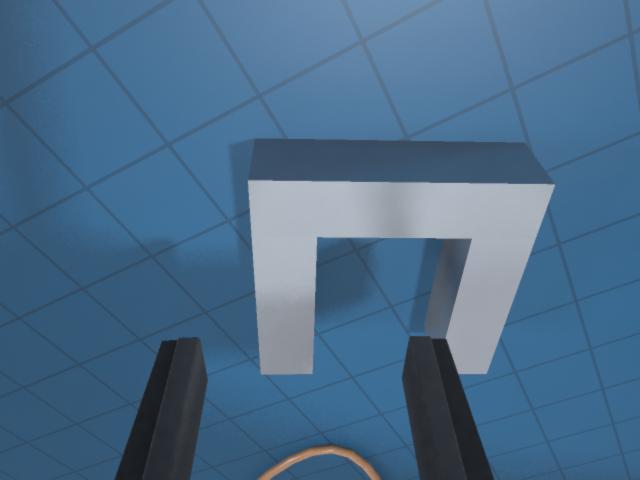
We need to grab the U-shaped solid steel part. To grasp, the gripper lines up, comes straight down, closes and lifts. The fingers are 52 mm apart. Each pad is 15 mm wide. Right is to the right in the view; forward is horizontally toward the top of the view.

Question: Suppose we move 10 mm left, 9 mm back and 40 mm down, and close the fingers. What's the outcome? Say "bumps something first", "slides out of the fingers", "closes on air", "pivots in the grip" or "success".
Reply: success

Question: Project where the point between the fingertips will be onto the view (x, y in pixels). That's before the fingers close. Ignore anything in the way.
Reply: (276, 279)

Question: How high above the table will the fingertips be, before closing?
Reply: 8 mm

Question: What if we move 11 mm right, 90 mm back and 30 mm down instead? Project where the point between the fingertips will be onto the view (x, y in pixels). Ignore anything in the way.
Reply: (334, 440)

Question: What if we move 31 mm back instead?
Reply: (305, 425)
